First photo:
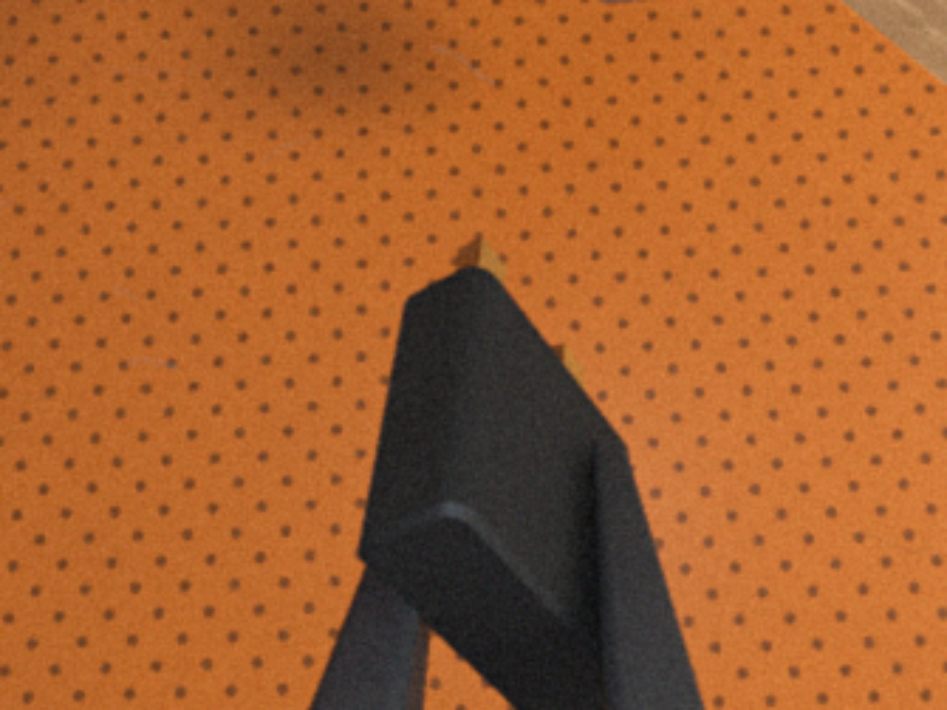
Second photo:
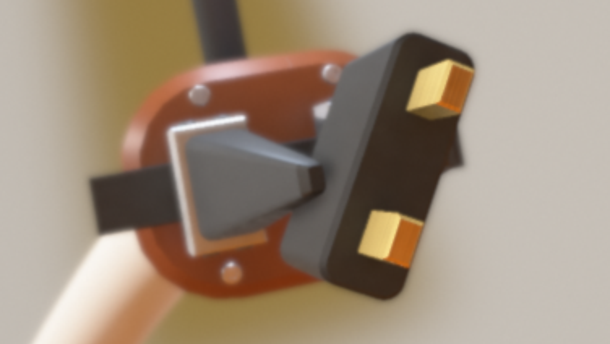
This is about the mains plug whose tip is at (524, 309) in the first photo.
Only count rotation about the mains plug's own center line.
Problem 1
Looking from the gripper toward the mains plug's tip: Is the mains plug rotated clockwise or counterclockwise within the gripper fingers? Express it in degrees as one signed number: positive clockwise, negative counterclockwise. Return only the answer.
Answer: -30
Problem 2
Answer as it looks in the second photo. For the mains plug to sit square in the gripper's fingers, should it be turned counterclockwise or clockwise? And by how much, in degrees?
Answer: 30° counterclockwise
